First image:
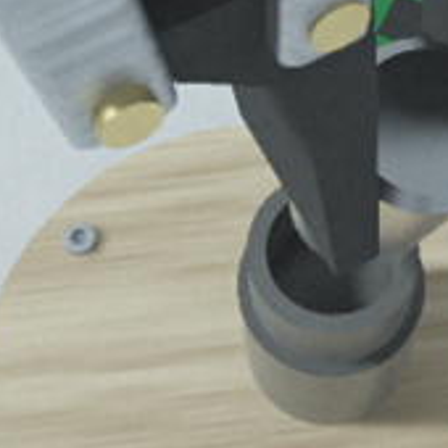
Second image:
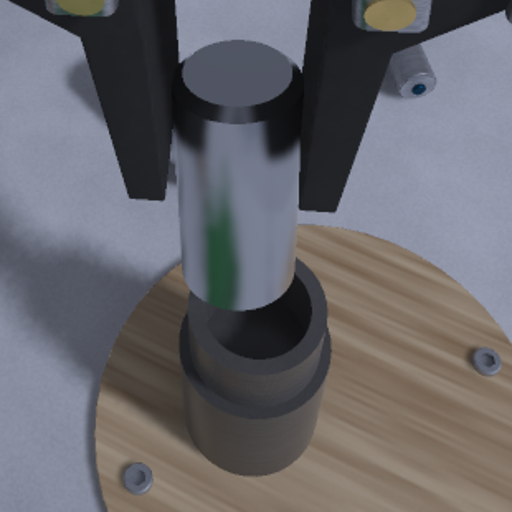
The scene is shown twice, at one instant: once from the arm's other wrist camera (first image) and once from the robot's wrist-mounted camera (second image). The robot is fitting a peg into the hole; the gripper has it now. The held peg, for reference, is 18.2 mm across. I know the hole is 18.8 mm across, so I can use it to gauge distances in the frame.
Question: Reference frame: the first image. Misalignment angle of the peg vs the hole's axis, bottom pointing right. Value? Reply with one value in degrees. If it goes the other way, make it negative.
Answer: -9

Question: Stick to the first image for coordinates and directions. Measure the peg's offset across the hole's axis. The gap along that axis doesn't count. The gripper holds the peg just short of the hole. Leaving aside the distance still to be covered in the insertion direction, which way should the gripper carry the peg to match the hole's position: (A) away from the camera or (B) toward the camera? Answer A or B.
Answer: B

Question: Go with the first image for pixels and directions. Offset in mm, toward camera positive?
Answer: -2.3 mm

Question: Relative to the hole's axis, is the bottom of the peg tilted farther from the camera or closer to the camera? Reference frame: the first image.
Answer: farther

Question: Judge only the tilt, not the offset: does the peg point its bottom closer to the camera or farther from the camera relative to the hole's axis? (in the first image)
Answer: farther
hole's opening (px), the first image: [333, 249]
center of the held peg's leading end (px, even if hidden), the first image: [357, 200]
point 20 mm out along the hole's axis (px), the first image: [335, 194]
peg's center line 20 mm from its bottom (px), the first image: [387, 166]
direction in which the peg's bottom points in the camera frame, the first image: [-0.14, 0.31, 0.94]
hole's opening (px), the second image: [257, 307]
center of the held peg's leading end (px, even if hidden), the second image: [238, 271]
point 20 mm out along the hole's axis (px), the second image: [261, 249]
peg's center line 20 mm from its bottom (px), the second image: [237, 181]
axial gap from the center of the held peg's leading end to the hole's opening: 13.0 mm
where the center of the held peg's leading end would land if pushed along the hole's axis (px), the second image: [236, 307]
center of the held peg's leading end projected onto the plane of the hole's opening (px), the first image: [354, 235]

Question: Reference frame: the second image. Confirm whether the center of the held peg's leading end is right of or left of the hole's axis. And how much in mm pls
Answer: 3.6 mm left

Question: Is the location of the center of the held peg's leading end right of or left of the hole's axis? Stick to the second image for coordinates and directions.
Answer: left
